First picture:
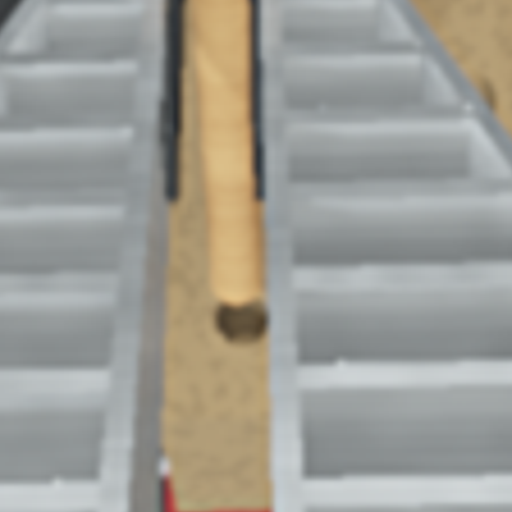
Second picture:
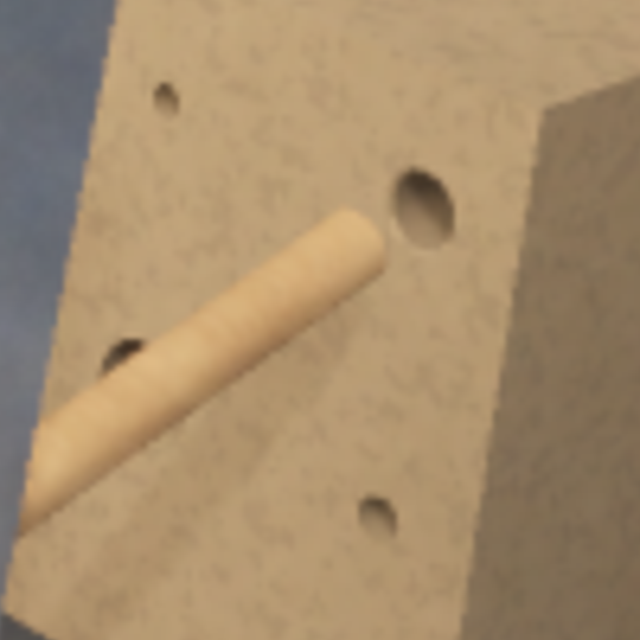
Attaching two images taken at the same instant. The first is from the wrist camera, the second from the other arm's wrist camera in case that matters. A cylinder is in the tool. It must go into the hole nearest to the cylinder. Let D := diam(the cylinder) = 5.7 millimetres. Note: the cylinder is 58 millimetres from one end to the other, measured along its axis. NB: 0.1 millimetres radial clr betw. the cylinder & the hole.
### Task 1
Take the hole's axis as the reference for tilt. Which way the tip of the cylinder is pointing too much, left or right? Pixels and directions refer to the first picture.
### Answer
It points too much to the left.
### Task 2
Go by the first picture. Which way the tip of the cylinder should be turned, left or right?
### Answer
It should be turned to the right.
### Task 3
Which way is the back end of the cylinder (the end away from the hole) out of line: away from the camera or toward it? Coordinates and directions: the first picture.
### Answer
Away from the camera
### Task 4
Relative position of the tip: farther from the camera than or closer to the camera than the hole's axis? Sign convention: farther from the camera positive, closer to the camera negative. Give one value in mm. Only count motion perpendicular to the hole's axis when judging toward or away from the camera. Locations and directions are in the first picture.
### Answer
+0.5
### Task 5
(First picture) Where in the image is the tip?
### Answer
(237, 282)
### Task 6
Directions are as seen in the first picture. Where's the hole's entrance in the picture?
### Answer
(242, 316)
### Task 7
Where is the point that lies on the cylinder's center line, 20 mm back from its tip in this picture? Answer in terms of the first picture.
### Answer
(229, 144)
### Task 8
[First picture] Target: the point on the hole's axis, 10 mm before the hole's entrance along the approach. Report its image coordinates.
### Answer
(237, 274)
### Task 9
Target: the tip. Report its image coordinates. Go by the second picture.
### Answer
(358, 243)
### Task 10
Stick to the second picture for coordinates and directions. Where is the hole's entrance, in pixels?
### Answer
(420, 212)
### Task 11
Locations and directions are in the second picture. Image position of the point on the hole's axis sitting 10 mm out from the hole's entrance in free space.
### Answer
(331, 245)
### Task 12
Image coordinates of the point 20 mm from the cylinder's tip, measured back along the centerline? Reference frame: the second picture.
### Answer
(165, 382)
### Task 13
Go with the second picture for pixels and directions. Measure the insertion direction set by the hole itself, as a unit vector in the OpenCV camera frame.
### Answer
[0.72, -0.33, 0.61]
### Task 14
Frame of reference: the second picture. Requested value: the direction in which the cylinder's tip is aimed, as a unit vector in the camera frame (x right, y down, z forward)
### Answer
[0.72, -0.55, 0.43]
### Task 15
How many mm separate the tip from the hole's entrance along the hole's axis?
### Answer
7.1 mm
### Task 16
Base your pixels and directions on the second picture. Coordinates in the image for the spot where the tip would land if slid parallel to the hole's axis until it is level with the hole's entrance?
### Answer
(421, 219)
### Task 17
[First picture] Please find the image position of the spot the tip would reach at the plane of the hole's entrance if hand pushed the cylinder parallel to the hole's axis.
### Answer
(240, 311)
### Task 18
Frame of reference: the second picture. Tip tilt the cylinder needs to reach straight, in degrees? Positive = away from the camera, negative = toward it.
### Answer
+10.2°
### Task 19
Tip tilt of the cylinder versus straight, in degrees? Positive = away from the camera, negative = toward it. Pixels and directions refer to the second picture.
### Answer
-10.2°
